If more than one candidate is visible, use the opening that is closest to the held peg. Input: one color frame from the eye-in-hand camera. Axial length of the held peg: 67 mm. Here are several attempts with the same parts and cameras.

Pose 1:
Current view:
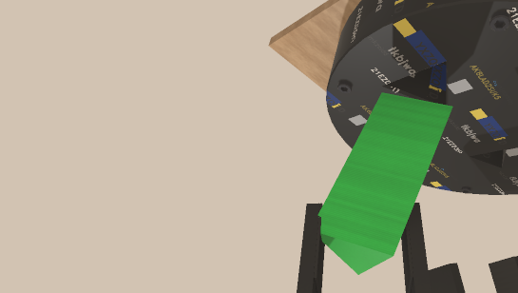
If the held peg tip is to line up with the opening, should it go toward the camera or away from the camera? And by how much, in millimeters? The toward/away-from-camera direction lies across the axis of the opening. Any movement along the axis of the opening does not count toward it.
Away, 2 mm

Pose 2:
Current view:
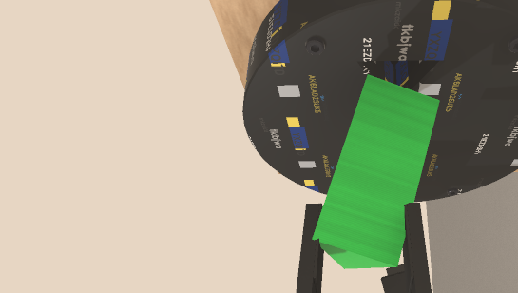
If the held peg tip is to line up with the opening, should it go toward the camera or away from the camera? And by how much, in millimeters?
Toward, 3 mm
